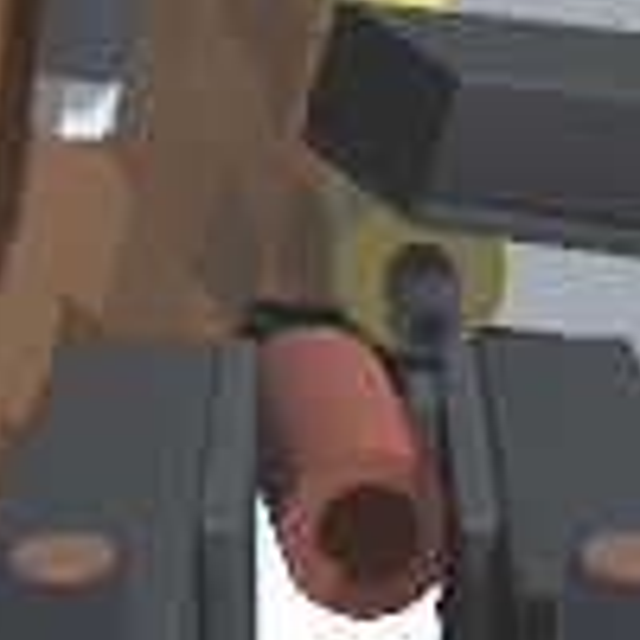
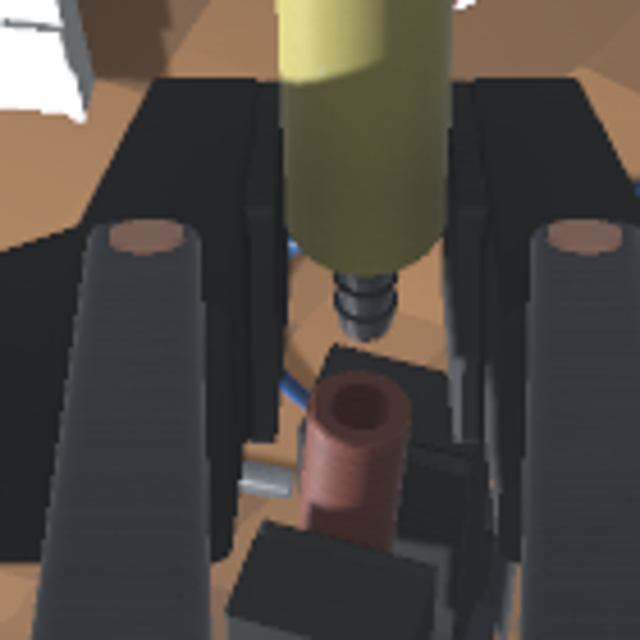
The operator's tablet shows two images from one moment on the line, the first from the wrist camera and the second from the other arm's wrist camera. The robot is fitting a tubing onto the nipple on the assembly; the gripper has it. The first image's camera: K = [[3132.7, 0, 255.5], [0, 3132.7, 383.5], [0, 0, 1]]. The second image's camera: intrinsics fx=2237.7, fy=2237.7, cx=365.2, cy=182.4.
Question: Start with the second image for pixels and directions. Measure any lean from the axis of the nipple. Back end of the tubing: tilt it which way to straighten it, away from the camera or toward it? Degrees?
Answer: Away from the camera, 5°
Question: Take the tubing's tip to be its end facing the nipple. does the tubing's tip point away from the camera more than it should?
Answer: yes
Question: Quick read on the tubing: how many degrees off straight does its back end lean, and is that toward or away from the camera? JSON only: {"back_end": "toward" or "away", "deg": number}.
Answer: {"back_end": "toward", "deg": 5}
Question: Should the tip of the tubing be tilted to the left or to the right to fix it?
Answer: The tip should be tilted to the left.
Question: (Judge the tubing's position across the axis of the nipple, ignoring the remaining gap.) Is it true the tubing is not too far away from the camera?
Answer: No
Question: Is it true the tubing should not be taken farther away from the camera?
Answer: Yes
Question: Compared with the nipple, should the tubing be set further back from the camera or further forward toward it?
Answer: Further forward
